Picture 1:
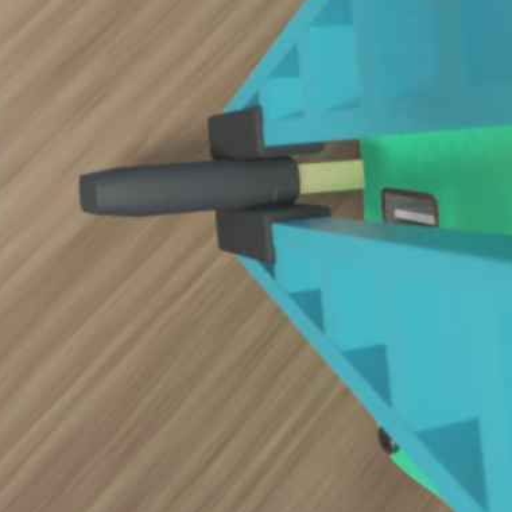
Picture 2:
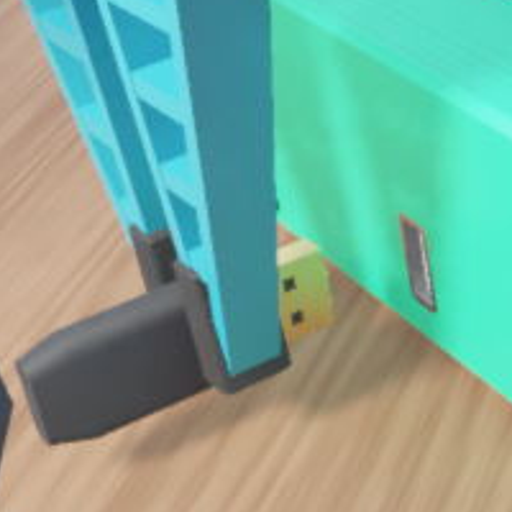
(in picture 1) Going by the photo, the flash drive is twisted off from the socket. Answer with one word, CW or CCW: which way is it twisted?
CCW
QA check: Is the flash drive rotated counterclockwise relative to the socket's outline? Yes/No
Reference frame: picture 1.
Yes
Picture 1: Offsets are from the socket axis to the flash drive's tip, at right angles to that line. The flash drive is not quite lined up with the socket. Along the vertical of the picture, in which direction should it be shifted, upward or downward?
Downward
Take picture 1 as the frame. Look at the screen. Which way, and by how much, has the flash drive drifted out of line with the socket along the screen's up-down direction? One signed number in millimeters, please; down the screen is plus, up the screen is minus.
-7.2 mm
